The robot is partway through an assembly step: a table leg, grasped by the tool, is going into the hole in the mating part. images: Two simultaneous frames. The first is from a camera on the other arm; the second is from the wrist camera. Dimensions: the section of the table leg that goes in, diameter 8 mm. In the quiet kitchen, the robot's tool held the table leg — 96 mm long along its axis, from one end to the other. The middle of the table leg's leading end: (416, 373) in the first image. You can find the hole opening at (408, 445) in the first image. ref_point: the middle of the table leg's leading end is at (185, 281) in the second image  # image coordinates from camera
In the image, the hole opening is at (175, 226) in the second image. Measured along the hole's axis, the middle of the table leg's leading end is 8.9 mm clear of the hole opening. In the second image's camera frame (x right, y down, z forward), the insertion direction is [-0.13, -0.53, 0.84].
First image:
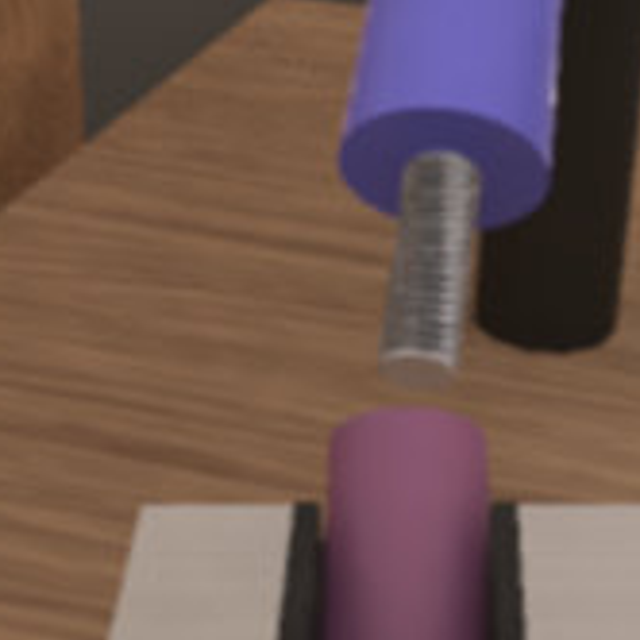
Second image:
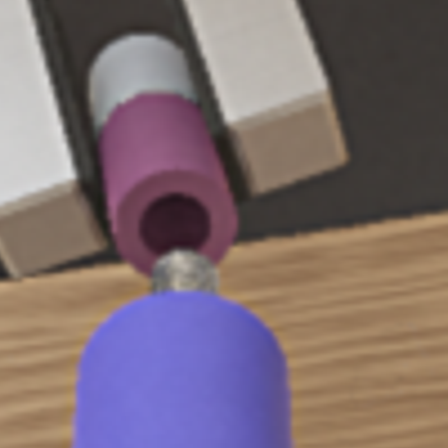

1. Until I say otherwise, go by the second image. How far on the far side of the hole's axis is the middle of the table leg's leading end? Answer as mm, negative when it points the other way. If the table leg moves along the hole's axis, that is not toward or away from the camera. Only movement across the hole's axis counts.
+3
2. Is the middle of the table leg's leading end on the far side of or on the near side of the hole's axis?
Far side
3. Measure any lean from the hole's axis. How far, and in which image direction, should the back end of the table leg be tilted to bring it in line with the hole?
6° to the right
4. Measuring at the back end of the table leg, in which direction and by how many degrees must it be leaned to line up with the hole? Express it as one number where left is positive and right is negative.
-6°
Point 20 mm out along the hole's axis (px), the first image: (410, 261)
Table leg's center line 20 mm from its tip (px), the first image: (439, 199)
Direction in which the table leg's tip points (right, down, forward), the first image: [-0.11, 0.85, -0.52]
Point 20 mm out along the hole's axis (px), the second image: (194, 306)
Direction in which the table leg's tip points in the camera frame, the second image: [-0.01, -0.54, 0.84]
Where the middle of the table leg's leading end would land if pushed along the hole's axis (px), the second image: (177, 246)
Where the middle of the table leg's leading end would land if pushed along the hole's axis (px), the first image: (415, 458)
